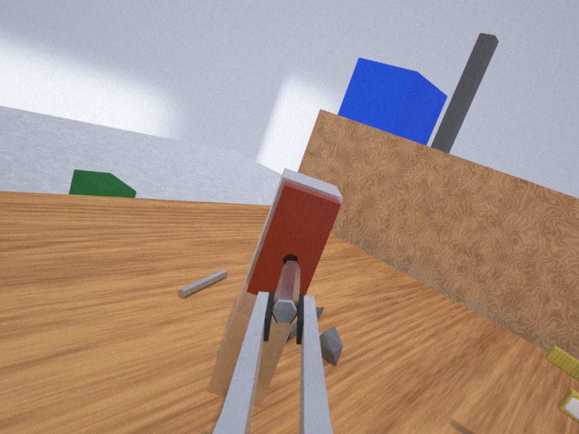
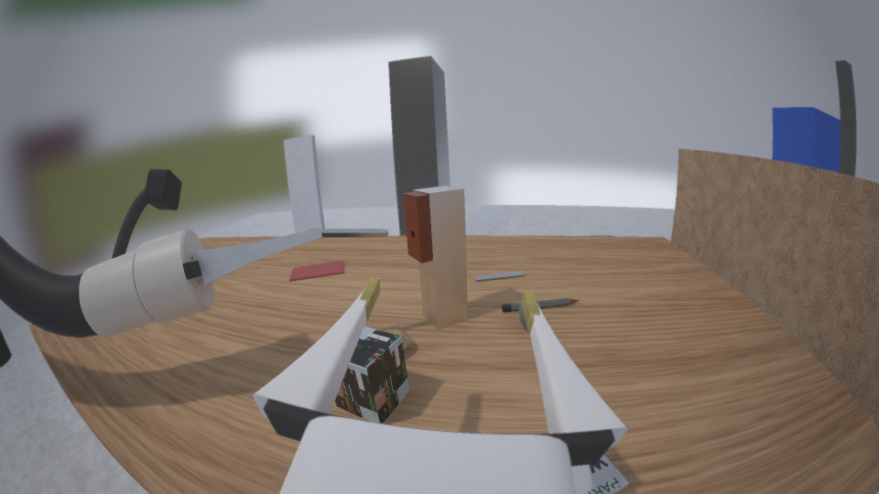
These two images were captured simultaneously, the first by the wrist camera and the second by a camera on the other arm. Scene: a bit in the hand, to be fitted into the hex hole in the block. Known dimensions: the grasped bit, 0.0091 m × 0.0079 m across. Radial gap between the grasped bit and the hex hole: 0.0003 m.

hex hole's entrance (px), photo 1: (290, 261)
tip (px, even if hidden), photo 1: (291, 268)
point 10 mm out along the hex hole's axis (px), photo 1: (290, 268)
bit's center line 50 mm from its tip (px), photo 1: (287, 292)
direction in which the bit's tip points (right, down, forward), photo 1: [0.04, -0.06, 1.00]
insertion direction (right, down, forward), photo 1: [0.01, -0.24, 0.97]
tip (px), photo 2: (387, 233)
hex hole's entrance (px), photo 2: (413, 234)
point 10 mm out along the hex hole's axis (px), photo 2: (403, 236)
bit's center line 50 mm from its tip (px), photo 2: (335, 233)
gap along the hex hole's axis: 26.6 mm
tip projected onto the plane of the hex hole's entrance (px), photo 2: (412, 228)
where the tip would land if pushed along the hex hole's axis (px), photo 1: (291, 251)

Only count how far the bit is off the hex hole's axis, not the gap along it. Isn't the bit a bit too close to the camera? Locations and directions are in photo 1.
Yes

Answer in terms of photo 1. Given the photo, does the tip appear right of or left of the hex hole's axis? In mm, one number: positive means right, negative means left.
+0.6

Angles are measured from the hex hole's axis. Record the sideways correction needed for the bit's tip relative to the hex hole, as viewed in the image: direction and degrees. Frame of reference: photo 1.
Left, 2°

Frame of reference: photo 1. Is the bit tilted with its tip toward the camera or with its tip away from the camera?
It's tilted 11° with its tip away from the camera.

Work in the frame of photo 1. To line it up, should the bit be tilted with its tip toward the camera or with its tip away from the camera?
Tilt it 11° with its tip toward the camera.

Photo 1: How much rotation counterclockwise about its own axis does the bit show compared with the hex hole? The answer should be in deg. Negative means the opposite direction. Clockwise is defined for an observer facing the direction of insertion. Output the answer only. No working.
+15

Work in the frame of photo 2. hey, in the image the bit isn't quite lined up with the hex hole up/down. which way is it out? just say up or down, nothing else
up
